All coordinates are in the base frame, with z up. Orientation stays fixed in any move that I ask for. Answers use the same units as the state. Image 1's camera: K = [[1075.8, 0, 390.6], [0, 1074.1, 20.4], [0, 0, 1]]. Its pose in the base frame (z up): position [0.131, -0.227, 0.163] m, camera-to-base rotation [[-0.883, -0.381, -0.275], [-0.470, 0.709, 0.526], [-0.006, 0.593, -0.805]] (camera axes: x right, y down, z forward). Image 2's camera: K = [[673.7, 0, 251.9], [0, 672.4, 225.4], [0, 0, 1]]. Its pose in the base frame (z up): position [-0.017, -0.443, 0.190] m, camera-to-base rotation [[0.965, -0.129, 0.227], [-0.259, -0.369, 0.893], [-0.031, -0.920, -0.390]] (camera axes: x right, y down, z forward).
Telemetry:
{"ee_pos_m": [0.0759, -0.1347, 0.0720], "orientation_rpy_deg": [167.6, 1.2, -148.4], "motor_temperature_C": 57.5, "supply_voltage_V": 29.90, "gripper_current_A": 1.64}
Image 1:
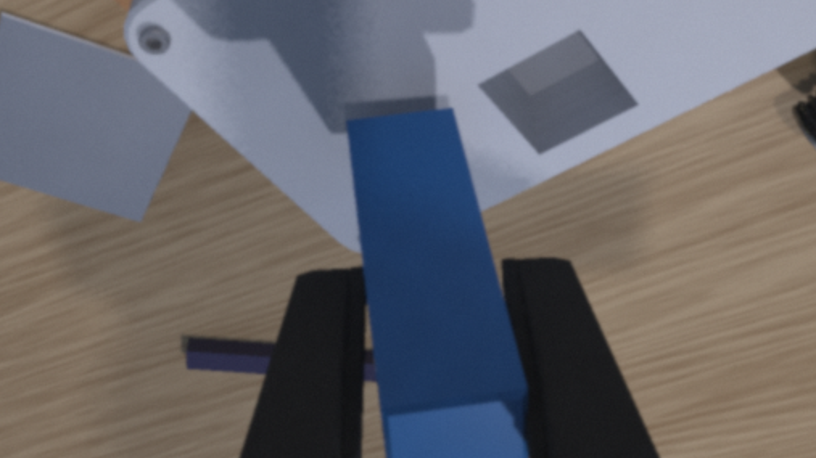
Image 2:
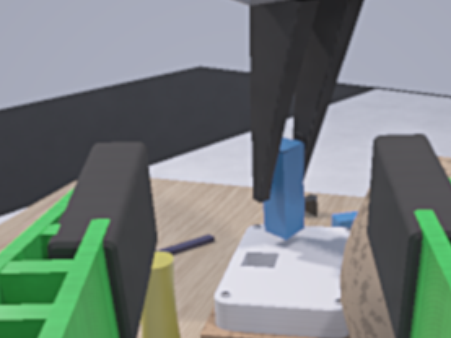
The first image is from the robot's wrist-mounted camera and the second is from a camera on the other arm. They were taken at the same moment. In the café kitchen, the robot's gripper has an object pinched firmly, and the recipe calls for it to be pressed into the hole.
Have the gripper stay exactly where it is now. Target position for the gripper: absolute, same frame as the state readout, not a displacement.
[0.0759, -0.1347, 0.0720]
